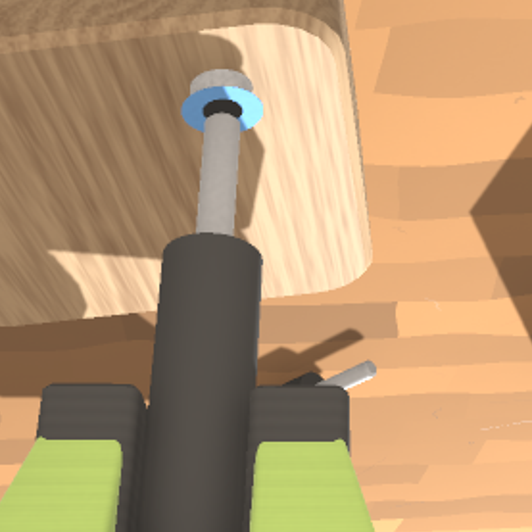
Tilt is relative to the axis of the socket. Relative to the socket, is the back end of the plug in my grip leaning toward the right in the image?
No
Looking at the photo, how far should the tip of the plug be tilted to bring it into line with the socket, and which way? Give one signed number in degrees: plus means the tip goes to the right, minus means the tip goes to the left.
-6°
